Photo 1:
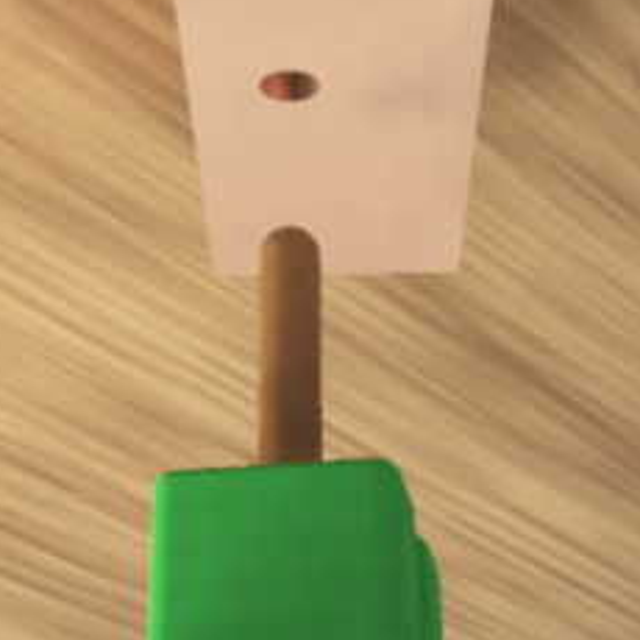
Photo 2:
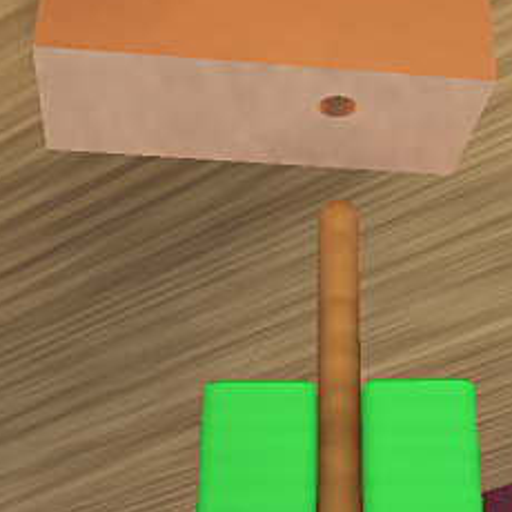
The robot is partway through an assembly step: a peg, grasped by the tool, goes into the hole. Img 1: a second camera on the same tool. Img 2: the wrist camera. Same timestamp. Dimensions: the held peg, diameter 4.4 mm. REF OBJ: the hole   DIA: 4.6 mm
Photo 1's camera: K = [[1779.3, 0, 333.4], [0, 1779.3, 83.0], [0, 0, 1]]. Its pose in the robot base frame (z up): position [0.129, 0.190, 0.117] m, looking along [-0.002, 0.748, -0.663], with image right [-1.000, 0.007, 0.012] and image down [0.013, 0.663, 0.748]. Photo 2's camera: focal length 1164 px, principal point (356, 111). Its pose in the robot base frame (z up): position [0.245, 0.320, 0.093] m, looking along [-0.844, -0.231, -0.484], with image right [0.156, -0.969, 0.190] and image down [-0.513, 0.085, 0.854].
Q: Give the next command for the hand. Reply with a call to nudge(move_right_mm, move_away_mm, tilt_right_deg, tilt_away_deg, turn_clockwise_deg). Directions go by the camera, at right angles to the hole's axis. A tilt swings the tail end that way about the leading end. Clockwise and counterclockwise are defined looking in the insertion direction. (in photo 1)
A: nudge(0.0, 0.0, 0, 0, 0)
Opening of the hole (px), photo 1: (289, 86)
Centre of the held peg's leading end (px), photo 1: (289, 229)
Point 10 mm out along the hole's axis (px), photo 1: (289, 203)
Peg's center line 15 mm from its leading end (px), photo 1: (289, 427)
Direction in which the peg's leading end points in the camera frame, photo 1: [-0.01, -0.86, 0.52]
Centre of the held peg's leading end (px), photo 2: (337, 201)
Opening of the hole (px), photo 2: (337, 106)
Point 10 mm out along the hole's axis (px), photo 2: (337, 183)
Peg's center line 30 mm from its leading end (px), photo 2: (339, 479)
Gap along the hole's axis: 0.012 m
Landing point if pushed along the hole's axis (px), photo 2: (337, 106)
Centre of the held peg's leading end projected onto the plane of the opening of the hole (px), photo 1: (290, 86)
